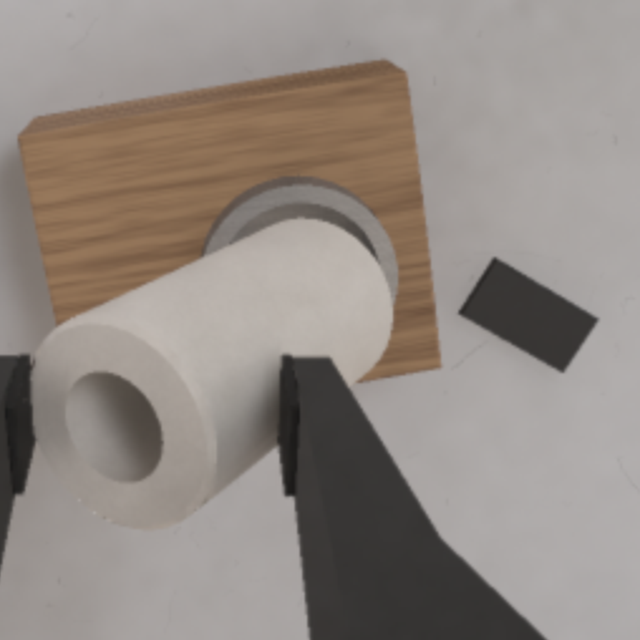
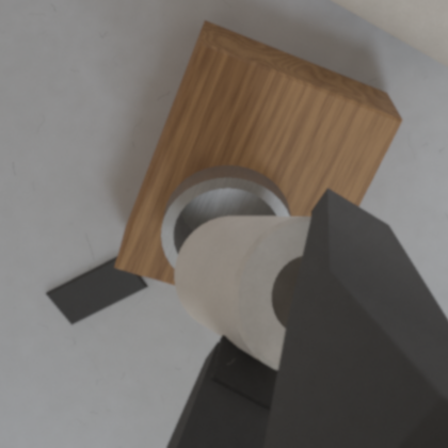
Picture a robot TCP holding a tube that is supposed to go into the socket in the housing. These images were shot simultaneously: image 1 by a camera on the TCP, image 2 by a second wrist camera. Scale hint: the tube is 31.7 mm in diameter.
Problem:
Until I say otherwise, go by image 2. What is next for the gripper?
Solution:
Swing the tube's rear end 15° left and 29° away from the camera, pivoting on its tip. Shift the tube 1.2 mm left and 1.1 mm towards the camera. Then slide it straight in.
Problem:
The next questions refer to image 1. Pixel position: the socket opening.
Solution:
[299, 282]
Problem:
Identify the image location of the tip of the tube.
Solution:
[311, 304]
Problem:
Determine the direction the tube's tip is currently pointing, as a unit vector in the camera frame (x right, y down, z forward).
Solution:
[0.53, -0.20, 0.82]
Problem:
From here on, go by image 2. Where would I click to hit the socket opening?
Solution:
[227, 236]
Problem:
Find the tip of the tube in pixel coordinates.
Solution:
[231, 273]
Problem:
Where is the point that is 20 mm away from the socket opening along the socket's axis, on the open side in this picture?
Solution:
[227, 273]
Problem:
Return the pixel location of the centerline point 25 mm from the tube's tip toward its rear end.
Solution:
[258, 280]
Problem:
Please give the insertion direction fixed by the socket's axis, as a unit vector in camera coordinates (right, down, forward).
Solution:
[-0.10, -0.41, 0.91]
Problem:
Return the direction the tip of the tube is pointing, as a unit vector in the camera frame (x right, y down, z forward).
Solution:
[-0.37, 0.07, 0.93]
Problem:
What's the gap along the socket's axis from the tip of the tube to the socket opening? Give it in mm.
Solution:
18.3 mm
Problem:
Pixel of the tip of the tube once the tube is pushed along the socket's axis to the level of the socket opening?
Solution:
[231, 239]
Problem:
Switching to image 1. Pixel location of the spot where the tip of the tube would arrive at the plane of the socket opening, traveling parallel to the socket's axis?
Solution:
[301, 274]
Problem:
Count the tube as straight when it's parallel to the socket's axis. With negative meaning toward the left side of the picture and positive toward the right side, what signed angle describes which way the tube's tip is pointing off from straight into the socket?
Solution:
+30°
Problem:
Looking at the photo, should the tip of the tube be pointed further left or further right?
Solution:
It should be pointed further left.
